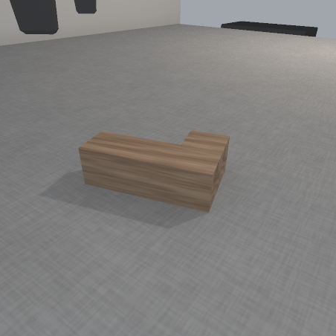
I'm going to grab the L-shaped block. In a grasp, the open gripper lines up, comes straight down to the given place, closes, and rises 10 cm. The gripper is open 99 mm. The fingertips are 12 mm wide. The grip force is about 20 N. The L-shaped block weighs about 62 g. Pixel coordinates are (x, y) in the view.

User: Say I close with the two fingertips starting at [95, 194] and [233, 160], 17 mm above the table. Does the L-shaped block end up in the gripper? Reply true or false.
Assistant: false
